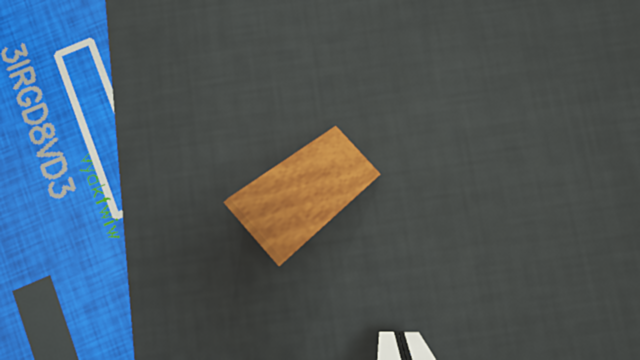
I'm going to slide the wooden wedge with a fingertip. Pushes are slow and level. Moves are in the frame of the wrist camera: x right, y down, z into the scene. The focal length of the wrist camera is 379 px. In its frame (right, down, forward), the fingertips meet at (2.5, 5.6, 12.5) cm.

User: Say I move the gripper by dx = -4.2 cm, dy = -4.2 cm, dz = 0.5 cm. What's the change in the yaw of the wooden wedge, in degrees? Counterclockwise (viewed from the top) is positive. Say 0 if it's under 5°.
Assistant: -42
